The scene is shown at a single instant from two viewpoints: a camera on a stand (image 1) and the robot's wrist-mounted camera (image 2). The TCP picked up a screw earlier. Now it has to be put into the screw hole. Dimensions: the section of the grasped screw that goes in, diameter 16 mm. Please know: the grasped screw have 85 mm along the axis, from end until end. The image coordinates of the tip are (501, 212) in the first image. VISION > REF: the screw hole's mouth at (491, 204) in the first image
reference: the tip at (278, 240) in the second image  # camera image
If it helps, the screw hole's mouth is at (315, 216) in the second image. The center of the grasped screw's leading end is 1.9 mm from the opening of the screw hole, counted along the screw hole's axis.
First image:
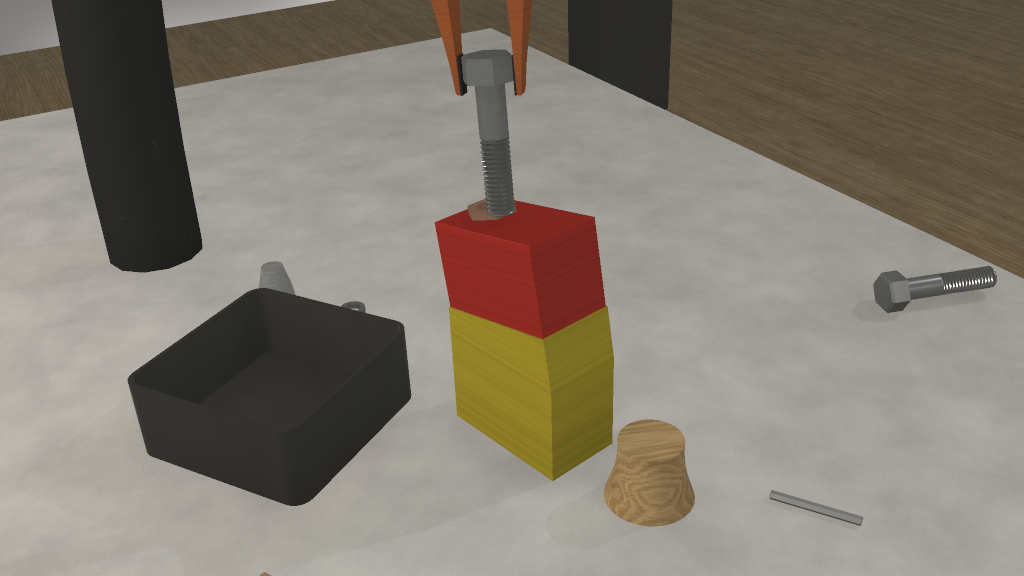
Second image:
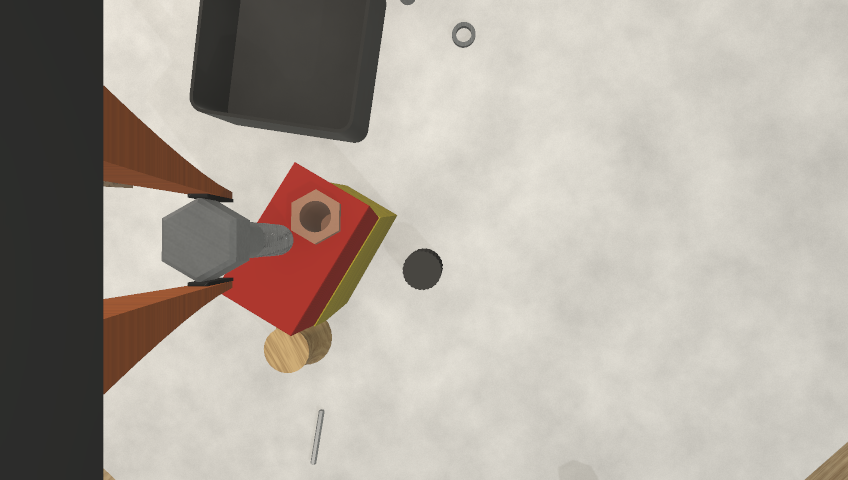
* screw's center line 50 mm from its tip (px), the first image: (493, 121)
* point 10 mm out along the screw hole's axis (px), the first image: (488, 188)
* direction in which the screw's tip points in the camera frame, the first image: [0.08, 0.91, 0.41]
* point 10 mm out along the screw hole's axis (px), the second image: (310, 214)
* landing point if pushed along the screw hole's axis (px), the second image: (280, 240)
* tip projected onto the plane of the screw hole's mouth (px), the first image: (501, 215)
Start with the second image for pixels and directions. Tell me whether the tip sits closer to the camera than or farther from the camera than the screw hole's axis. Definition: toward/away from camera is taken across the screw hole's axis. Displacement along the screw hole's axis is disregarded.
farther
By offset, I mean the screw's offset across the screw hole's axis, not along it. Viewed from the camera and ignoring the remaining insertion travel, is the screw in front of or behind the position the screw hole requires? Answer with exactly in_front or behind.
behind
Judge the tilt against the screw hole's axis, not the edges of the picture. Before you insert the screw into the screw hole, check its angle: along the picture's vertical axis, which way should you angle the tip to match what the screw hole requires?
Down
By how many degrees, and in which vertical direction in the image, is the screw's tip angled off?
4° up
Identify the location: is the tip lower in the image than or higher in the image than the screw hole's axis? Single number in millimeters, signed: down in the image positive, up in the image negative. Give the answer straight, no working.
+18
